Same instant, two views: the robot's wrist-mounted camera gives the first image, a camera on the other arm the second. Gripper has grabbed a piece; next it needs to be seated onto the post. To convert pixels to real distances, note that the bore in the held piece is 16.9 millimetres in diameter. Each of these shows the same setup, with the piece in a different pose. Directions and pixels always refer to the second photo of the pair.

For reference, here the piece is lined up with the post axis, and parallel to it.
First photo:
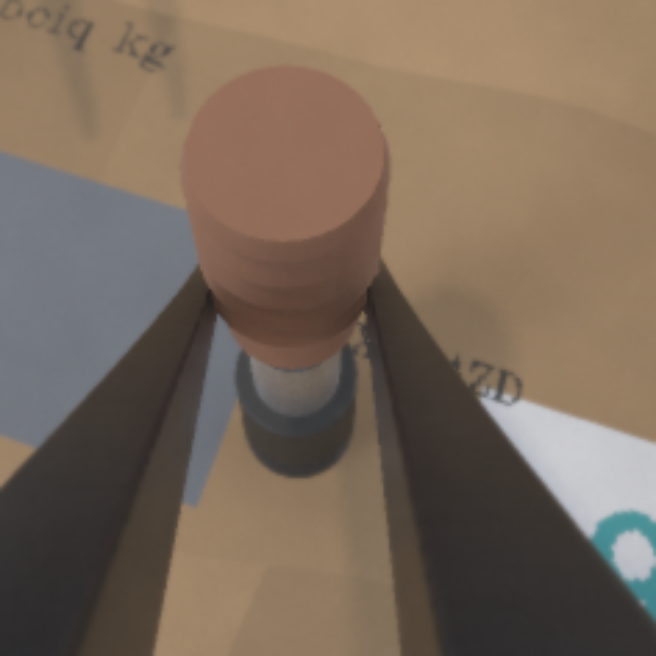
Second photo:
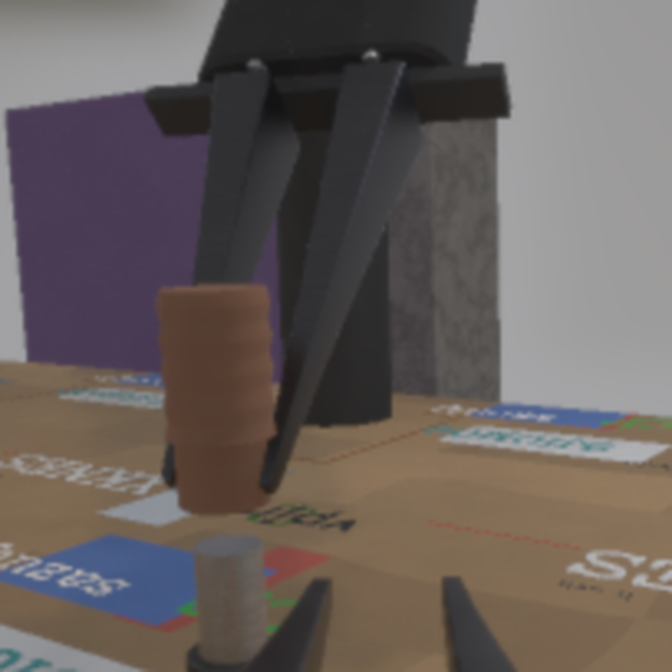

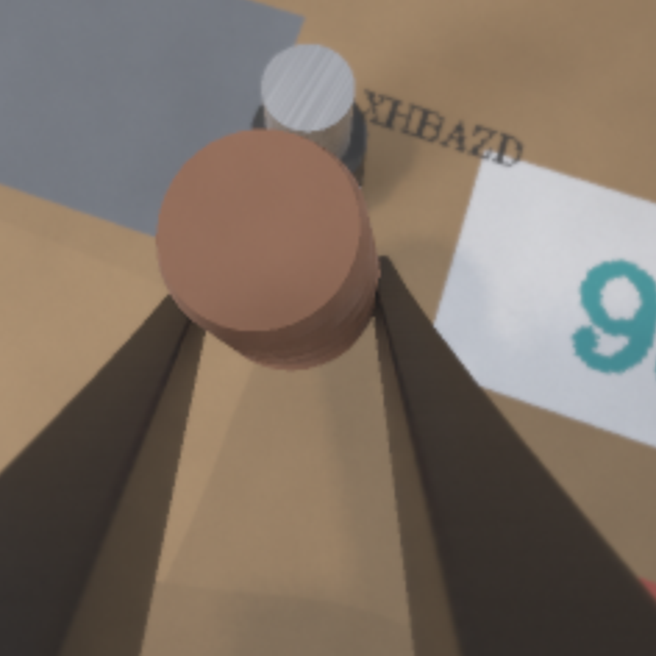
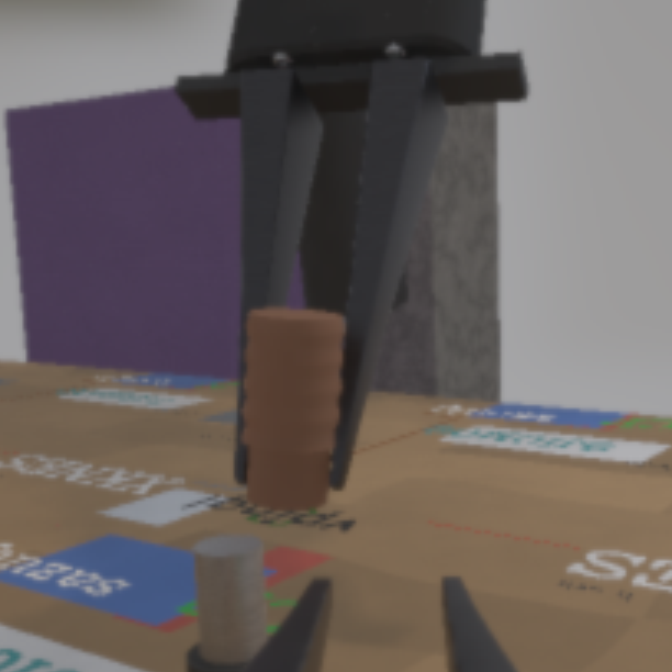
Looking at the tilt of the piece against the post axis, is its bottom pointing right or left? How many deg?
Left, 5°

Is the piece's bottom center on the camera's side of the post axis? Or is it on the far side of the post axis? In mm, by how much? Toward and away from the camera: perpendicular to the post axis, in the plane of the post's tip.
Far side, 31.6 mm

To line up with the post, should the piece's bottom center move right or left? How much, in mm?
Left, 14.9 mm
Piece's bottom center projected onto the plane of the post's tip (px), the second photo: [287, 503]
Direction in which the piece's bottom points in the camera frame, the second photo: [-0.07, 0.98, 0.18]
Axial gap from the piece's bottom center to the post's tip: 1.1 mm

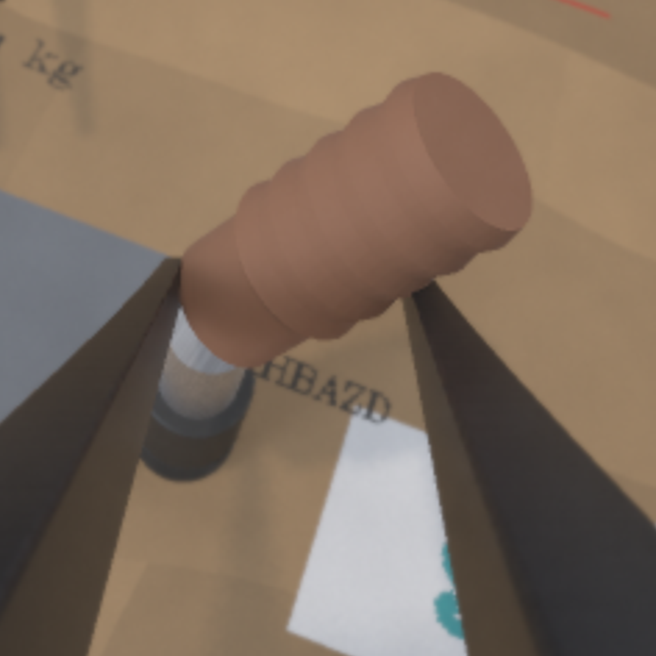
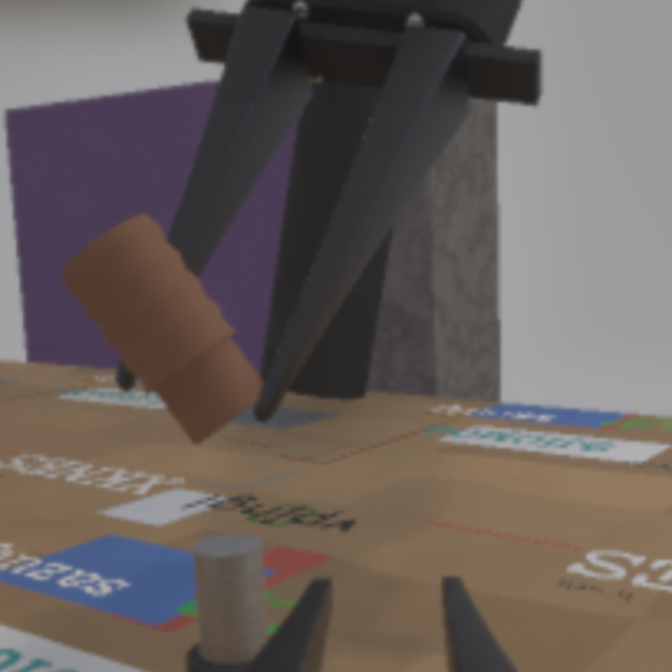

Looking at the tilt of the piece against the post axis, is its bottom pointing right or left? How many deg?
Right, 33°

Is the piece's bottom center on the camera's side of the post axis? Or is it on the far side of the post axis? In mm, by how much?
Far side, 5.8 mm

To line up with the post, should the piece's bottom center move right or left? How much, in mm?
Left, 2.8 mm
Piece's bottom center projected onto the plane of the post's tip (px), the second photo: [239, 536]
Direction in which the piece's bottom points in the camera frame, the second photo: [0.58, 0.81, 0.10]
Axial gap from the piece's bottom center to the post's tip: 28.1 mm

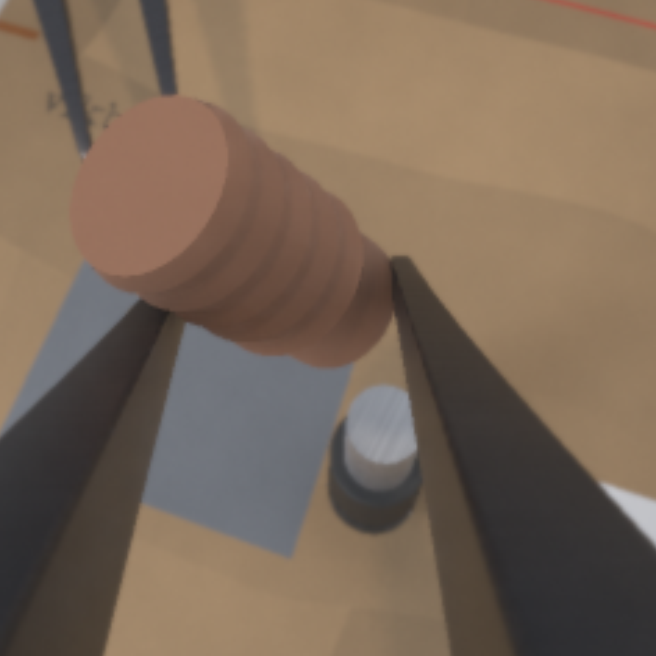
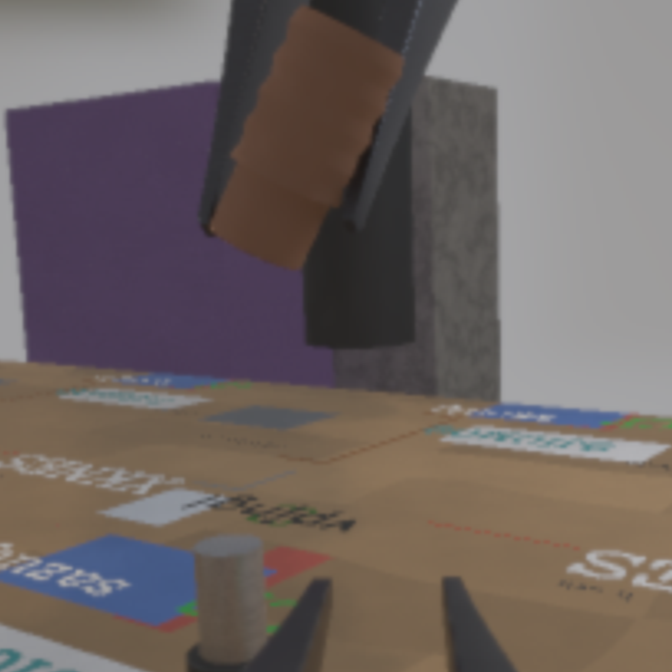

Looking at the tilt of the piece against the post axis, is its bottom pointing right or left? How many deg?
Left, 27°

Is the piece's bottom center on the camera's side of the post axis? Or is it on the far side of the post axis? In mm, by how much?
Camera's side, 5.6 mm

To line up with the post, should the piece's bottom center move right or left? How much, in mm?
Left, 9.6 mm
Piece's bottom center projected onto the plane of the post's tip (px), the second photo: [271, 549]
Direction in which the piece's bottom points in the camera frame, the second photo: [-0.44, 0.86, 0.24]
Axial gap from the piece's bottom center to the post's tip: 67.0 mm

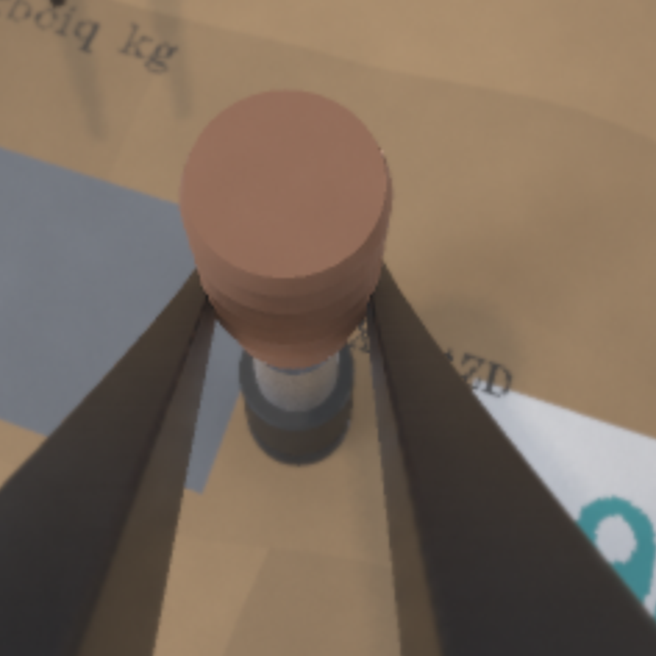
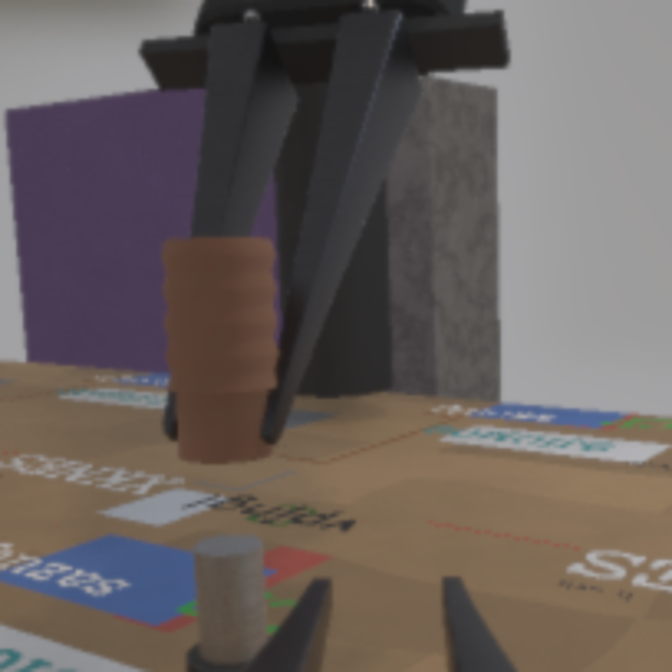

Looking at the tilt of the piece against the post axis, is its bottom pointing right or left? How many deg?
Left, 1°

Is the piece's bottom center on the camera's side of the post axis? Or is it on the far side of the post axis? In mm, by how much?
Far side, 1.7 mm

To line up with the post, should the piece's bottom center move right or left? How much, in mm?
Left, 0.8 mm
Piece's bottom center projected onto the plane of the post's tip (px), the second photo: [231, 542]
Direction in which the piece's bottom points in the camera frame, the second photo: [0.02, 0.99, 0.11]
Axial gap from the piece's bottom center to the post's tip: 20.4 mm

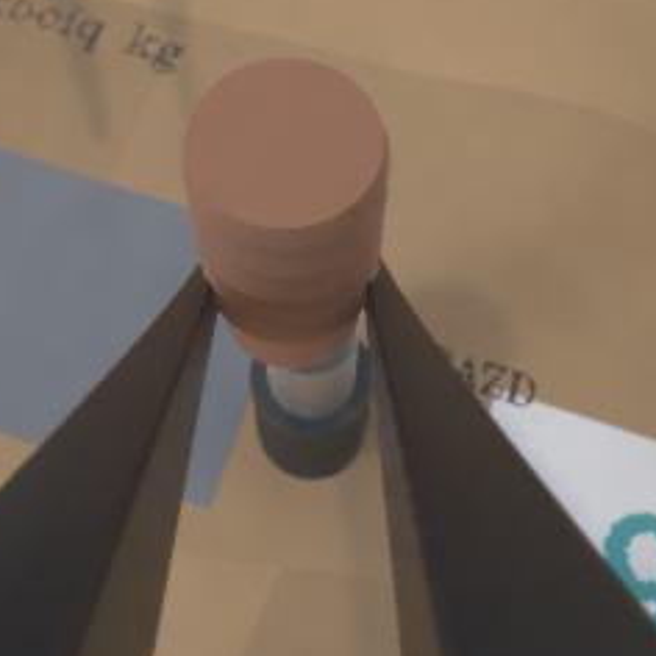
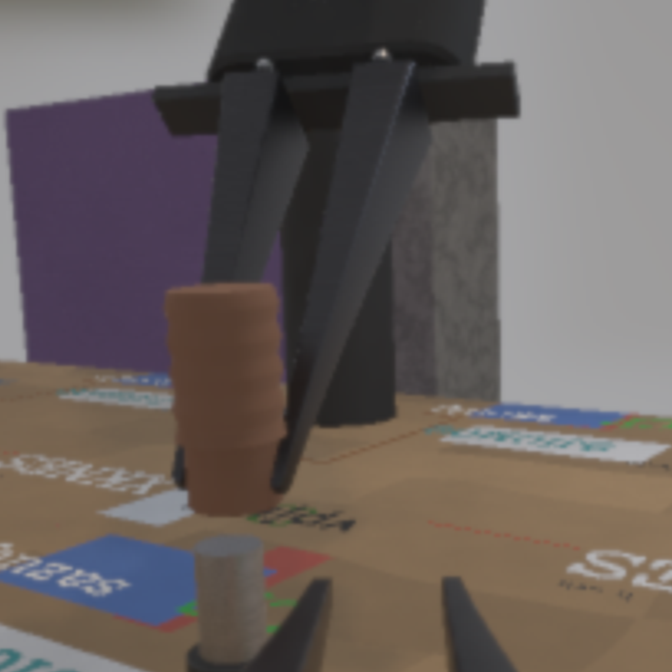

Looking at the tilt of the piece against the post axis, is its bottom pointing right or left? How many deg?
Right, 1°

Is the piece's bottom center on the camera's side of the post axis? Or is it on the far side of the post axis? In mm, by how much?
Camera's side, 1.4 mm

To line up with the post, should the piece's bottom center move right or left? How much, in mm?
Left, 2.3 mm
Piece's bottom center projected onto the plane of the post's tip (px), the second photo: [238, 545]
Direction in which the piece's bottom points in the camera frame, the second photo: [0.04, 0.98, 0.19]
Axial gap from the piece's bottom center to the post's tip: 10.0 mm
